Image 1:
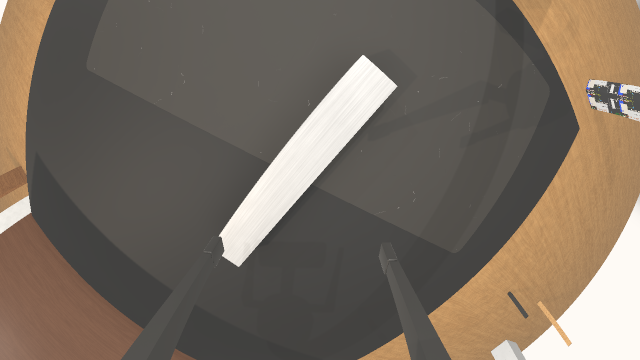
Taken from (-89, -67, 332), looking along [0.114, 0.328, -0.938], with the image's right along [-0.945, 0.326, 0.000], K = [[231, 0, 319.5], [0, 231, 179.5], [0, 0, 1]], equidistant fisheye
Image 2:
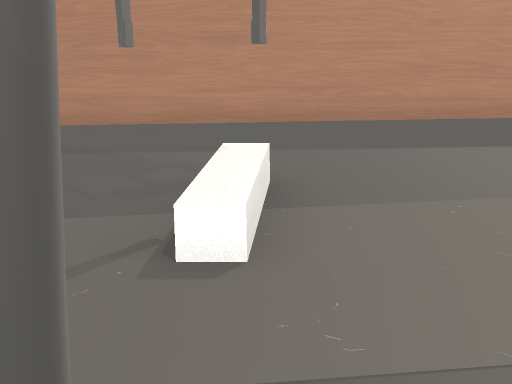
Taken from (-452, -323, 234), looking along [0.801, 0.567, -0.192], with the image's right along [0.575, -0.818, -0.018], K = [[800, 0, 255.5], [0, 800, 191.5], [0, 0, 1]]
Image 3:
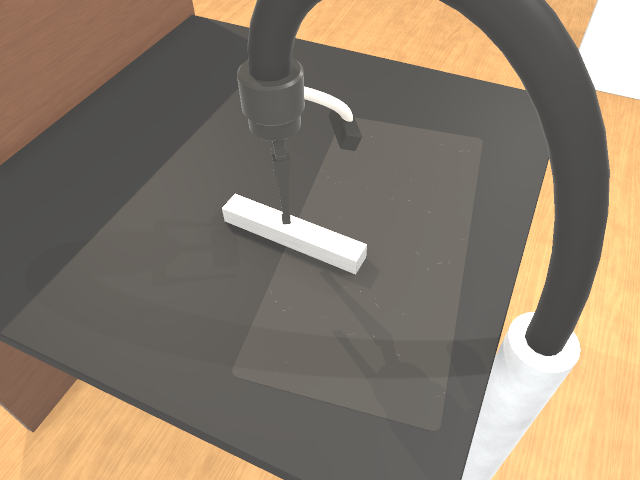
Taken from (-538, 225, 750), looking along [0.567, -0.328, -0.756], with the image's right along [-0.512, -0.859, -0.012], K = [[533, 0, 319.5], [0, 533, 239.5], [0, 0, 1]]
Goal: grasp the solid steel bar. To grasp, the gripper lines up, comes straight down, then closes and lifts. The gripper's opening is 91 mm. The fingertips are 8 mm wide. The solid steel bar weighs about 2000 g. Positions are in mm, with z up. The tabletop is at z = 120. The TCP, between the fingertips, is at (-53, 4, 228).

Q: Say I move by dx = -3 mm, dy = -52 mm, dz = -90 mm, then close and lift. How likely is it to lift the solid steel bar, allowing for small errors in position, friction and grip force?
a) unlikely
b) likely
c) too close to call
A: a
